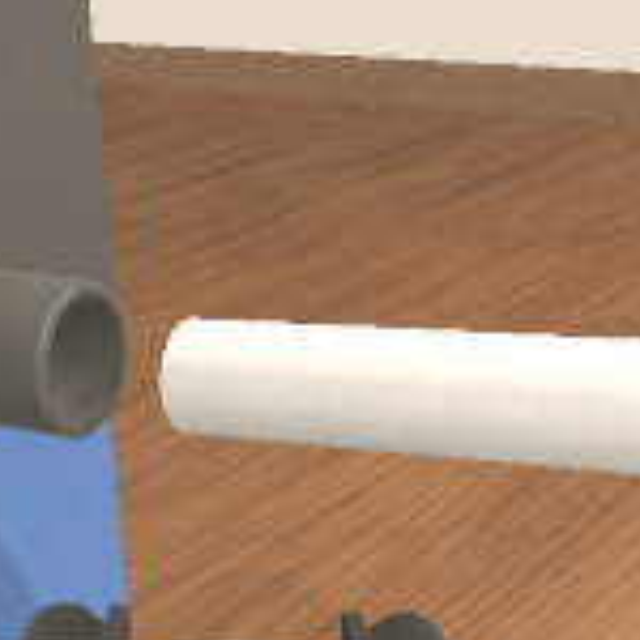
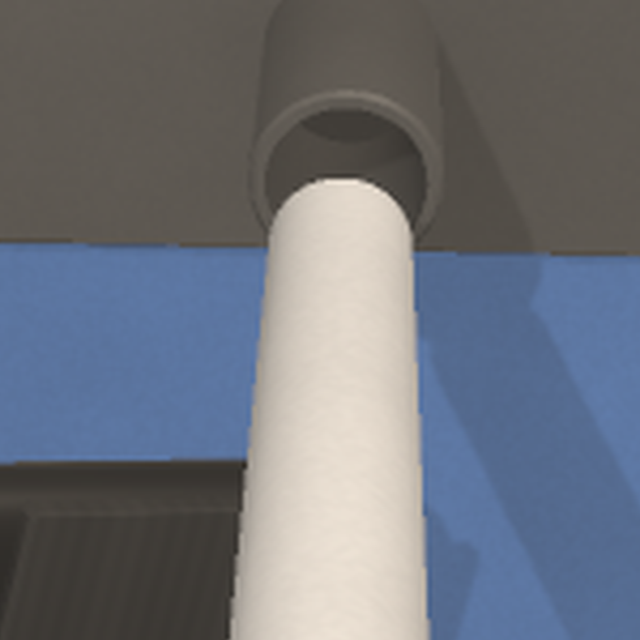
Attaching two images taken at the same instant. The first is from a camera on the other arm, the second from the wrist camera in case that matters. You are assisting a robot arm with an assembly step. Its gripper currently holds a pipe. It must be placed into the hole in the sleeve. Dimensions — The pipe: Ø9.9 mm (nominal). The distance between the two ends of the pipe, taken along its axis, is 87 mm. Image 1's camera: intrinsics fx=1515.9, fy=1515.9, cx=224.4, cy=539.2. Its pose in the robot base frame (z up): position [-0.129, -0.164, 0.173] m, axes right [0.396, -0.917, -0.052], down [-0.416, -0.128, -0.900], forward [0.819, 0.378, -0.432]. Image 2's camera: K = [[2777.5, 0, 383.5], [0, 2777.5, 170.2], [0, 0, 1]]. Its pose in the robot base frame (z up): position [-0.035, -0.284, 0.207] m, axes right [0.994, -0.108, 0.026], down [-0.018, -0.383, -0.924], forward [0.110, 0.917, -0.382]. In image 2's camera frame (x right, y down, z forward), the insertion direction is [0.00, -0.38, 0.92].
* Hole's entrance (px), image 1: [86, 360]
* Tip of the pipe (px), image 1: [191, 376]
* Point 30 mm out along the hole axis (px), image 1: [394, 404]
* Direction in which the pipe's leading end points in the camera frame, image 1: [-0.86, -0.11, 0.49]
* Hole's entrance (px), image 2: [346, 184]
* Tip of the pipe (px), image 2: [340, 246]
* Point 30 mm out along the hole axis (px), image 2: [340, 370]
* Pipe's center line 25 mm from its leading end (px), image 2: [336, 390]
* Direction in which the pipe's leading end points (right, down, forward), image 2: [0.00, -0.32, 0.95]
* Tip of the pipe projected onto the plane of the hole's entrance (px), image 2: [342, 183]
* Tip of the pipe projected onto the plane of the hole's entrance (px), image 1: [85, 361]
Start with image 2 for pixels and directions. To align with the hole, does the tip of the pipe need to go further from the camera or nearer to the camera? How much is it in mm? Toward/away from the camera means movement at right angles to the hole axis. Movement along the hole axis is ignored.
0.0 mm
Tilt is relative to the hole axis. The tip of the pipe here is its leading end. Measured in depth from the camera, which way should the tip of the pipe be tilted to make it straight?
Toward the camera
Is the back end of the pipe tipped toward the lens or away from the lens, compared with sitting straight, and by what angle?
Toward the lens, 4°
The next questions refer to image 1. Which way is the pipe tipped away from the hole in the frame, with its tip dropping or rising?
dropping
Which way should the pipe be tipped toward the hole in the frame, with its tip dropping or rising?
rising
